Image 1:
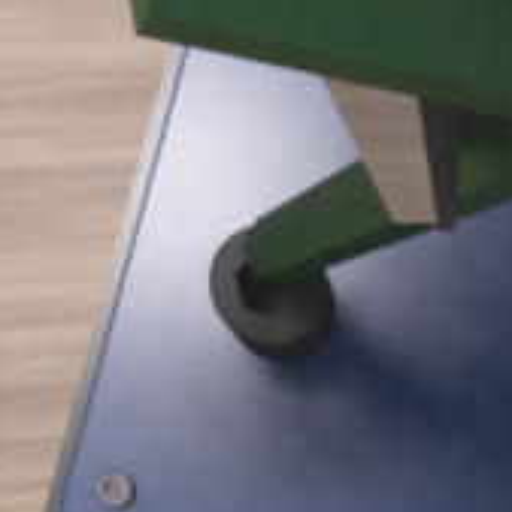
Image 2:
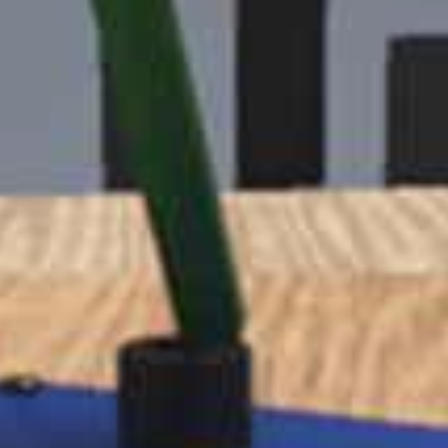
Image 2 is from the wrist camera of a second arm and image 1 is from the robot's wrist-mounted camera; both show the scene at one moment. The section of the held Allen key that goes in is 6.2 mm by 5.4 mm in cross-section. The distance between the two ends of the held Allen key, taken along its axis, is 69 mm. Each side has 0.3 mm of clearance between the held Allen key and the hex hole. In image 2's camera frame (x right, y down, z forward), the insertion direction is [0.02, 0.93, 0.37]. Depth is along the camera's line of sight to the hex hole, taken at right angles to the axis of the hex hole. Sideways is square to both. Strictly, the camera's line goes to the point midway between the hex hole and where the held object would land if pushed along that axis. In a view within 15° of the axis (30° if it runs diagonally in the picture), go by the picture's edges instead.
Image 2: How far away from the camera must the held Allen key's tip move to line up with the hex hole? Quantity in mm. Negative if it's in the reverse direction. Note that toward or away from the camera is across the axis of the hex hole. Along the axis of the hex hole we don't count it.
1.1
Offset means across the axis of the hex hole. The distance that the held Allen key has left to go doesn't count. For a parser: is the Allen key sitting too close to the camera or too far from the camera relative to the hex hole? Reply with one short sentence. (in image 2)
It is too close to the camera.
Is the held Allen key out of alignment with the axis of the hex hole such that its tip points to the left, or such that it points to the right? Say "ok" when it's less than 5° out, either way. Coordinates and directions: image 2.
Right
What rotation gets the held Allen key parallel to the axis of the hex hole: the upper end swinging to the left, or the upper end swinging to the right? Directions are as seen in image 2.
Right
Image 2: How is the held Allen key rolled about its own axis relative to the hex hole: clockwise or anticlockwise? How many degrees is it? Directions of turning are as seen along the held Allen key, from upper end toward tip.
18° anticlockwise
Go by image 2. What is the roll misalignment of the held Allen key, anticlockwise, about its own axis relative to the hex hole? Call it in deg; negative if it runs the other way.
18
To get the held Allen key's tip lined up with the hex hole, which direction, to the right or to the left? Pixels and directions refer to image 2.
Left
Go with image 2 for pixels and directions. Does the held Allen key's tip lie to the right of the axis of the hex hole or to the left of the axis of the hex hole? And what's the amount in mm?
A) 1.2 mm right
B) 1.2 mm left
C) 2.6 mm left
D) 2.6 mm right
D
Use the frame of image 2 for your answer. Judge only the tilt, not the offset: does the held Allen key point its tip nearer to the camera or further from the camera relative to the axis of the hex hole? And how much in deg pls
22° further
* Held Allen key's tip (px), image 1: [271, 251]
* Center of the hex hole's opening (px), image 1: [268, 284]
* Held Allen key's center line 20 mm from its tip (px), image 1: [338, 220]
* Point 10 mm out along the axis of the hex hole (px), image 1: [250, 254]
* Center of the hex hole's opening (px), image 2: [184, 345]
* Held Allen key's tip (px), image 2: [214, 333]
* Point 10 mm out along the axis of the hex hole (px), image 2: [182, 225]
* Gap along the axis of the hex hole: 1.2 mm
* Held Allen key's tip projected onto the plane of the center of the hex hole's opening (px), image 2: [214, 347]
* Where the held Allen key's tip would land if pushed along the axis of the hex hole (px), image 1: [273, 255]
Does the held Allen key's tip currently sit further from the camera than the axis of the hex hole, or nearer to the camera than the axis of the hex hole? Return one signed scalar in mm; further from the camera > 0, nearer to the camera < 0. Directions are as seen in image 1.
2.1
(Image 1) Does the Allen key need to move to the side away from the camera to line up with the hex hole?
No
